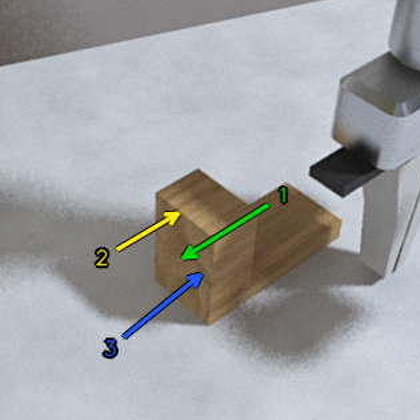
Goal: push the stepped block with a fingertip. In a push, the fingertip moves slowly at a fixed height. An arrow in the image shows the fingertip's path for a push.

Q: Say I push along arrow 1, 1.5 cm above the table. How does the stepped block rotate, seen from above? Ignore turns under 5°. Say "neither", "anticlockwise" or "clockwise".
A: anticlockwise
